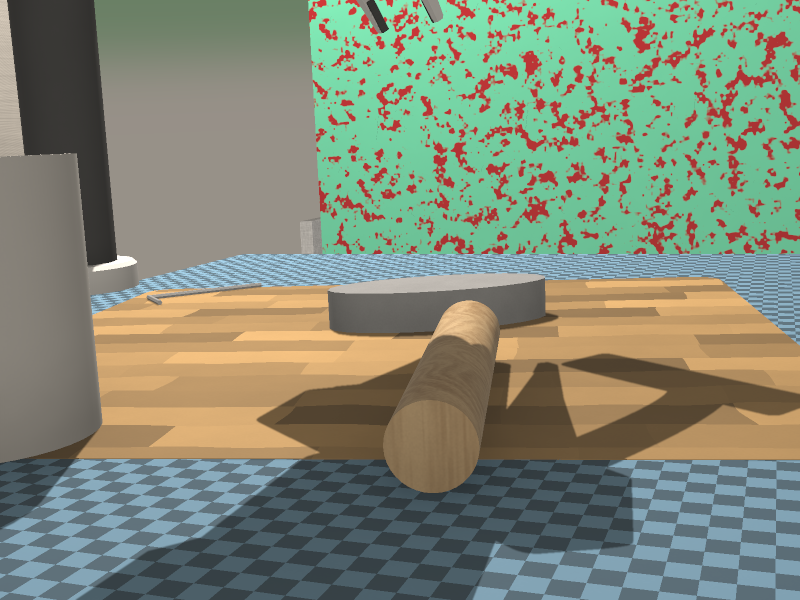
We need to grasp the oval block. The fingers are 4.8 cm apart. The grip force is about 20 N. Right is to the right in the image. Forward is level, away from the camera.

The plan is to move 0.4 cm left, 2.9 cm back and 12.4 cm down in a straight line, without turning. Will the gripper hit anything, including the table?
No
